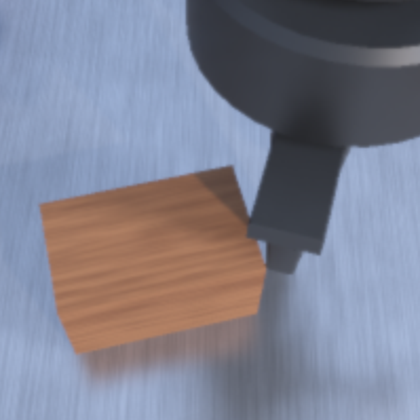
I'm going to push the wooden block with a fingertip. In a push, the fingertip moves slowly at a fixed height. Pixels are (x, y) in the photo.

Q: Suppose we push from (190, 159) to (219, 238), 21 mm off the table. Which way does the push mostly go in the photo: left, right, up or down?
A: down

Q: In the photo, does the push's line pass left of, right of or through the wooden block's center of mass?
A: Right of it

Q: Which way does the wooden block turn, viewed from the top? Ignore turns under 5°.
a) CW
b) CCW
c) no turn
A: a
